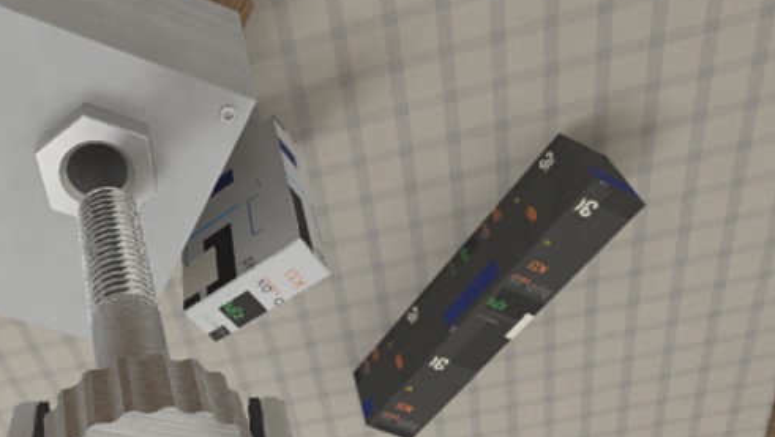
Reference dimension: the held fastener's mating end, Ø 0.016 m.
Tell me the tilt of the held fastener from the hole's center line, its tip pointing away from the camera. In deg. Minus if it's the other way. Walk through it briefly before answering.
If it were straight, the held fastener would be seen about 33° from end-on
It's seen about 32° from end-on
Its back end leans 33 - 32 = 1° towards the camera, so its tip points away from the camera
Final answer: 1

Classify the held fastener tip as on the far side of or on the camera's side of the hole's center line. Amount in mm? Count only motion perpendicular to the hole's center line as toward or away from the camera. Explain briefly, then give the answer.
Tip at (107, 211), hole at (97, 174)
Gap along the axis ≈ 8.9 mm
Pushed straight in, it lands at (108, 193)
Its miss has a component of 17.3 px away from the camera
Scale that way ≈ 3.28 px/mm
Offset = 17.3 / 3.28 = 5.3 mm
Final answer: Far side, 5.3 mm

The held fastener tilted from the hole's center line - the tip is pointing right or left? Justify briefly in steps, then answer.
Tip at (107, 211)
50 mm back along its center line: (128, 336)
If it were straight, that would be at (96, 340)
The difference has a component of 31.2 px right
At about 4.68 px/mm, that's 31.2 / 4.68 = 6.7 mm
Its back end leans asin(6.7 / 50) = 8° that way, so its tip points left
Final answer: Left

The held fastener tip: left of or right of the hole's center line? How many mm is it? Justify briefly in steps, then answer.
Tip at (107, 211), hole at (97, 174)
Gap along the axis ≈ 8.9 mm
Pushed straight in, it lands at (108, 193)
Its miss has a component of 13.5 px right
Scale that way ≈ 3.79 px/mm
Offset = 13.5 / 3.79 = 3.6 mm
Final answer: Right, 3.6 mm
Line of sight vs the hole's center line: 31 degrees
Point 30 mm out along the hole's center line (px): (90, 240)
